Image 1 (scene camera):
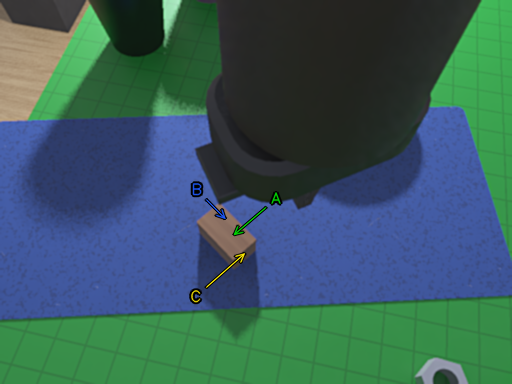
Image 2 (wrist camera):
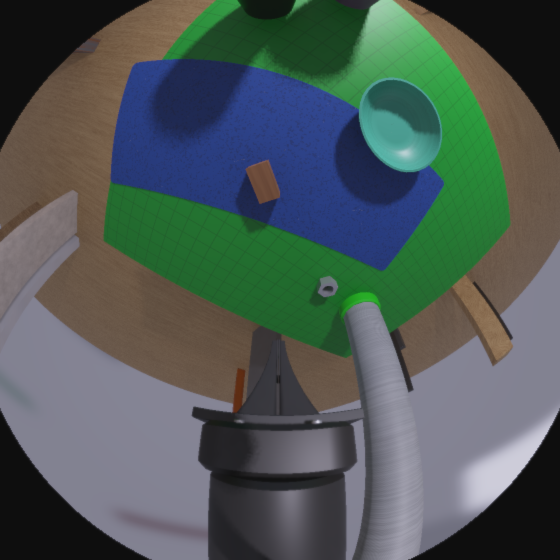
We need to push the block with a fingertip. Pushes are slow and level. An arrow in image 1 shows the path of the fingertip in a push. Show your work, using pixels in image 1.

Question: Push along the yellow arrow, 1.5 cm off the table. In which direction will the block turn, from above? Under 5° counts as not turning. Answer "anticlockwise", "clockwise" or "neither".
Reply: Center of mass: (226, 236)
Path: (206, 287) to (244, 254)
Looking along the push, its line passes 2.3 cm right of the center of mass.
Pushing on the right turns it counterclockwise.
Answer: anticlockwise
